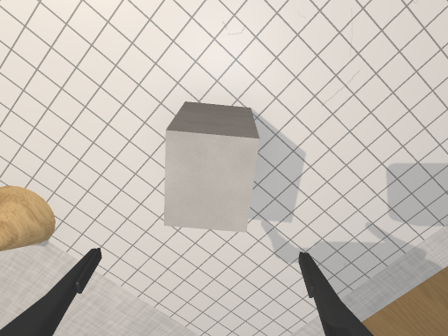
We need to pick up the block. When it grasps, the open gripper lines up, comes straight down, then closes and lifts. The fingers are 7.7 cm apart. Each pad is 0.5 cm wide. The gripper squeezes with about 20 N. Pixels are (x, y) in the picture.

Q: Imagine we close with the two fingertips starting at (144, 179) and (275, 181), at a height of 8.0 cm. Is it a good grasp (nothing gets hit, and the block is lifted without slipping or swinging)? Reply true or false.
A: false
